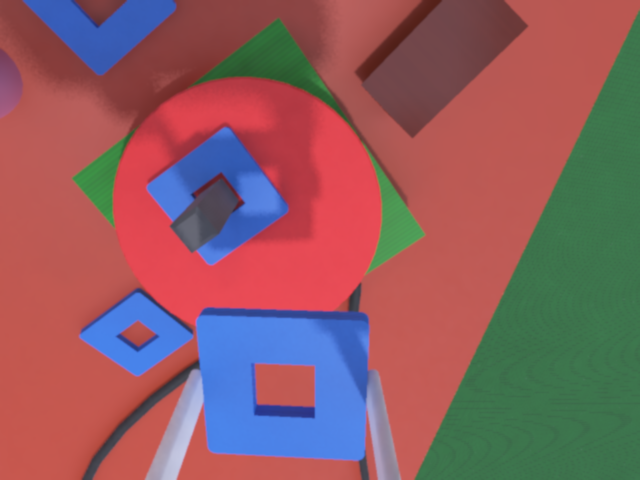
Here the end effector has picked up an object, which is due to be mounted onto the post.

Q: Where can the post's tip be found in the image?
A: x=193, y=231

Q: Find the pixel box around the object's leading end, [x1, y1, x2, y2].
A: [200, 306, 369, 448]

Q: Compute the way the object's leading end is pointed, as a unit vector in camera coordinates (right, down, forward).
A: [0.07, -0.35, 0.93]

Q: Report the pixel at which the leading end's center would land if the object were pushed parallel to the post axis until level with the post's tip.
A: x=290, y=316

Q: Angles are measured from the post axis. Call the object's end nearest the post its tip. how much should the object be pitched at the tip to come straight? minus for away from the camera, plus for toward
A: -5°

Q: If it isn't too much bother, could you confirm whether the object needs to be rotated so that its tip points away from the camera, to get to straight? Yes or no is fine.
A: Yes

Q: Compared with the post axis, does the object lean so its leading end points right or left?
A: Right

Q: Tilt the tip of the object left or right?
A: Left

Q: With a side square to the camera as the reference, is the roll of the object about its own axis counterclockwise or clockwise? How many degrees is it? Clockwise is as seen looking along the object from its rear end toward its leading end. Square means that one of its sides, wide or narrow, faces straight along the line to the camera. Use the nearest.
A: 11° counterclockwise

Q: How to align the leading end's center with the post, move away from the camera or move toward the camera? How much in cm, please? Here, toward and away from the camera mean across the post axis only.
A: 1.68 cm toward

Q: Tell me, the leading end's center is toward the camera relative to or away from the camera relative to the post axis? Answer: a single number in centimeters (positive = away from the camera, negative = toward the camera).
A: 1.68

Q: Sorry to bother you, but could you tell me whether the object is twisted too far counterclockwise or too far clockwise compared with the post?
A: Clockwise

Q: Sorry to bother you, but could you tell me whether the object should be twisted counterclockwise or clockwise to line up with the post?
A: Counterclockwise
